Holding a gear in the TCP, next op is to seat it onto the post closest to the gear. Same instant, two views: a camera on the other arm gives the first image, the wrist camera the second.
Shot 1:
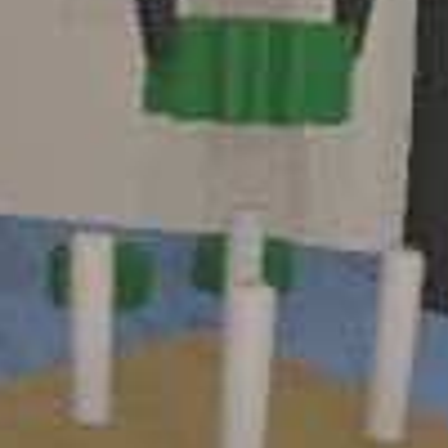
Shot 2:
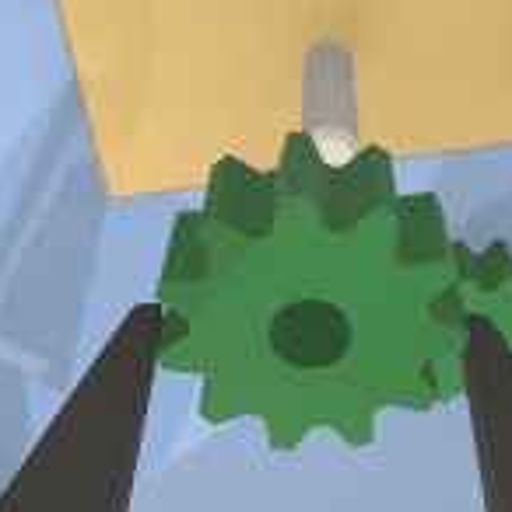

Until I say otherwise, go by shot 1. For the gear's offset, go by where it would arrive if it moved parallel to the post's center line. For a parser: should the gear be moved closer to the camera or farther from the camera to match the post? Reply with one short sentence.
It should be moved farther from the camera.
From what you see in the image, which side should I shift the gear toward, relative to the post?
The right
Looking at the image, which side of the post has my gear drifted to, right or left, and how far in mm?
Left, 3.4 mm
